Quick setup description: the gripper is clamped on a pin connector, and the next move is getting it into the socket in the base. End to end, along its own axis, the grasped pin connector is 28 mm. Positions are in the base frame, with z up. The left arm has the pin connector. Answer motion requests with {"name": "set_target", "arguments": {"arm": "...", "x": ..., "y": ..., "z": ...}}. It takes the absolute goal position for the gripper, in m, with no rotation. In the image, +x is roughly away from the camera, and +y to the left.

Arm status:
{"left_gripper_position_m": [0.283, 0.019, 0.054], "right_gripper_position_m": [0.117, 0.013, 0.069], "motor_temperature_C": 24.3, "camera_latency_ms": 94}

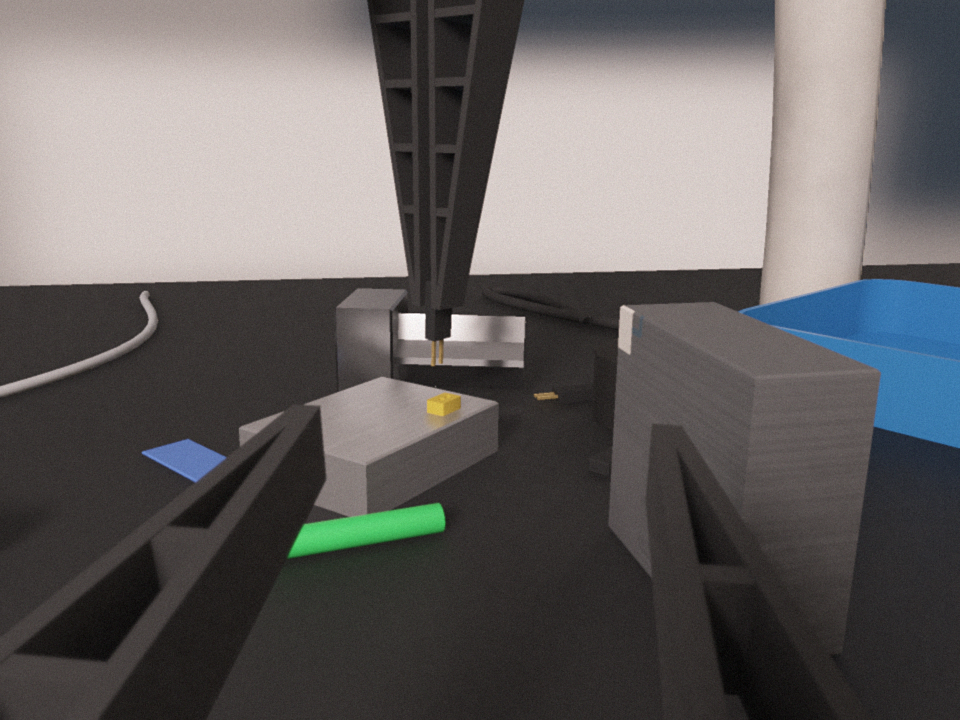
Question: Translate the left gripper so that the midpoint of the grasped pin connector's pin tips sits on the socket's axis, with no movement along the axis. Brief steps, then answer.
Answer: Now at [0.283, 0.019, 0.054]
Move by [0.000, -0.002, 0.000]
x: 0.283 + 0.000 = 0.283
y: 0.019 - 0.002 = 0.017
z: 0.054 + 0.000 = 0.054
So: {"name": "set_target", "arguments": {"arm": "left", "x": 0.283, "y": 0.017, "z": 0.054}}
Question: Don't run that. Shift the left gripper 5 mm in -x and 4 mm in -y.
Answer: {"name": "set_target", "arguments": {"arm": "left", "x": 0.278, "y": 0.015, "z": 0.054}}
